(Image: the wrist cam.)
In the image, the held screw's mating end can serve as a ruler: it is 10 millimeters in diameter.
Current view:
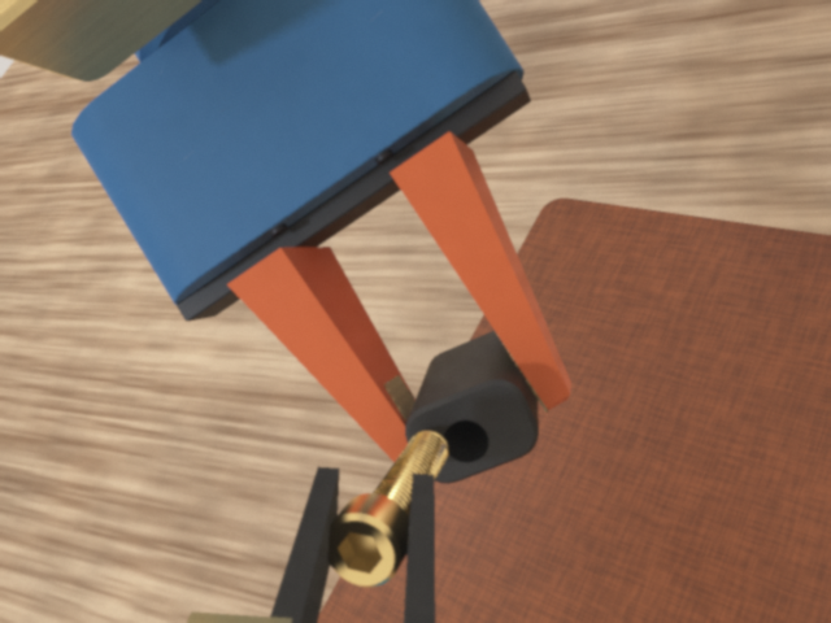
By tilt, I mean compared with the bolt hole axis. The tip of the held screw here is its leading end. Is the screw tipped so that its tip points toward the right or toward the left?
Its tip points toward the right.
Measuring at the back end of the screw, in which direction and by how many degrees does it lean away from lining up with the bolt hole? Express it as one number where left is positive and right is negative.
+8.1°
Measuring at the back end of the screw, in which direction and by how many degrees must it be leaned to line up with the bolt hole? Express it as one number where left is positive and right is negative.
-8.1°
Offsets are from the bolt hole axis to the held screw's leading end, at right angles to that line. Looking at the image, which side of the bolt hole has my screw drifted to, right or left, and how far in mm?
Left, 8.3 mm
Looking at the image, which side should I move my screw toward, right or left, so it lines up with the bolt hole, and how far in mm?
Right, 8.3 mm
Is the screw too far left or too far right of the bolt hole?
left
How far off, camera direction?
3.1 mm too far from the camera.
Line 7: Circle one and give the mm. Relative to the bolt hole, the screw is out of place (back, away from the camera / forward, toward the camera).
Back, away from the camera, 3.1 mm
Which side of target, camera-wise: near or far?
Far.
